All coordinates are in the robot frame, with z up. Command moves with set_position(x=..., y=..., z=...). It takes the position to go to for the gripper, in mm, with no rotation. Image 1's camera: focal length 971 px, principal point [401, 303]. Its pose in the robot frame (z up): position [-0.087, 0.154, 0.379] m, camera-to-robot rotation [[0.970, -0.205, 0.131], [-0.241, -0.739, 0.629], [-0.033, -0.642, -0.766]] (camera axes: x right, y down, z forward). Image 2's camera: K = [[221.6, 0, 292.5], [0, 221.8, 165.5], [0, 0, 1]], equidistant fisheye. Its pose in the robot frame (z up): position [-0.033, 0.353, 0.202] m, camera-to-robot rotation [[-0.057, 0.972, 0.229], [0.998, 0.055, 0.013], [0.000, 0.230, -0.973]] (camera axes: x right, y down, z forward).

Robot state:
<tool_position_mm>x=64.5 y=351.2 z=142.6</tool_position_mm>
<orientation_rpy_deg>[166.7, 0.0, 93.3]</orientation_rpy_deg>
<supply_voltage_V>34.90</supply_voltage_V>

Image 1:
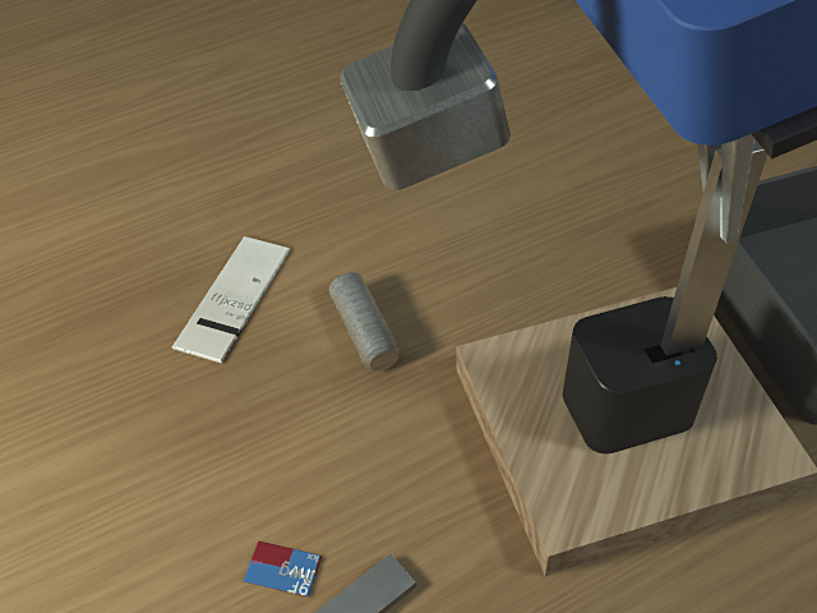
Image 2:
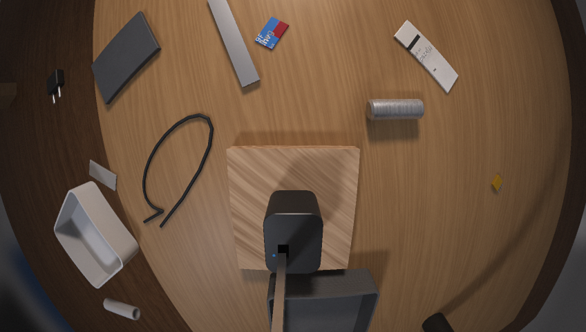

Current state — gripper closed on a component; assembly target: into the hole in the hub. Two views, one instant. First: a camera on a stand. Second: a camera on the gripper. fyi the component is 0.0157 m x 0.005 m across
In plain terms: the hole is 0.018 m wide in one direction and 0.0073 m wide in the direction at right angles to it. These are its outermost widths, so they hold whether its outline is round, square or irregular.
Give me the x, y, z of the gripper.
x=64.5 y=351.2 z=142.6

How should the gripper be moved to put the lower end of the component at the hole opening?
set_position(x=59.9, y=351.5, z=140.8)
